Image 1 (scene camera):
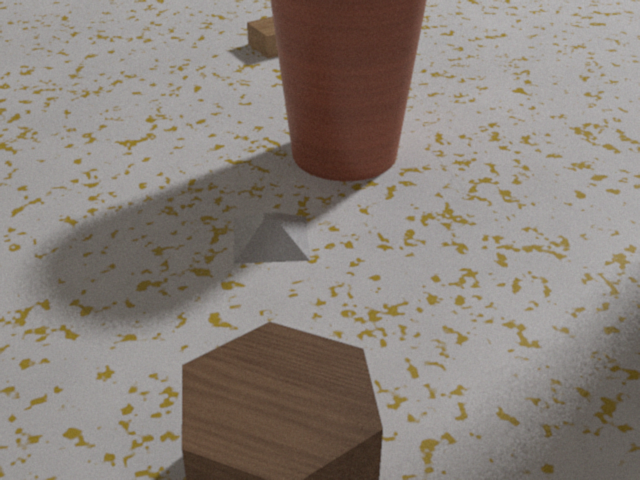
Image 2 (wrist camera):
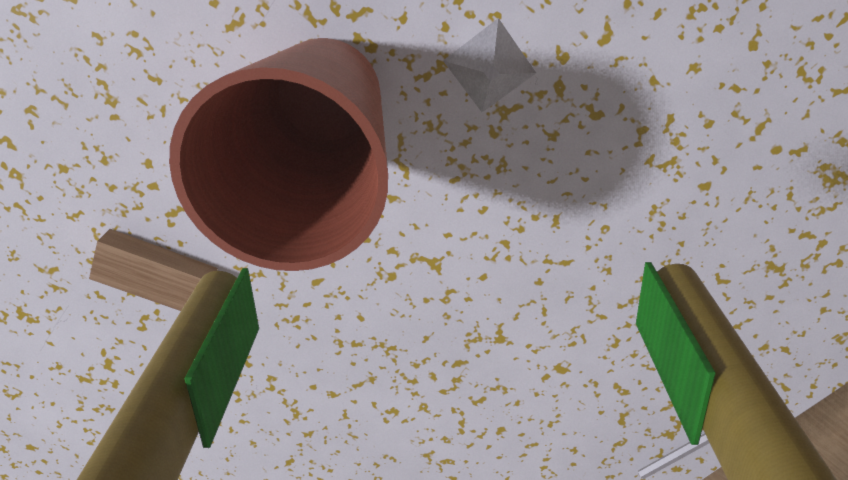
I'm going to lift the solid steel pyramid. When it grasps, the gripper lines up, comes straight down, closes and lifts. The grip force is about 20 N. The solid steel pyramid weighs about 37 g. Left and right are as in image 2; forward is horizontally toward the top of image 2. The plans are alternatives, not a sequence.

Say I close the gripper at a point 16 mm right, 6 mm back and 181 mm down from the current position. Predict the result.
A finger hits the cup on the way in.

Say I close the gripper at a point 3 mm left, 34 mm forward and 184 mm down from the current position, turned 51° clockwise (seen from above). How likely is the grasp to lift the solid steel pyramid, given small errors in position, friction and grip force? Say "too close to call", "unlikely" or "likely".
unlikely
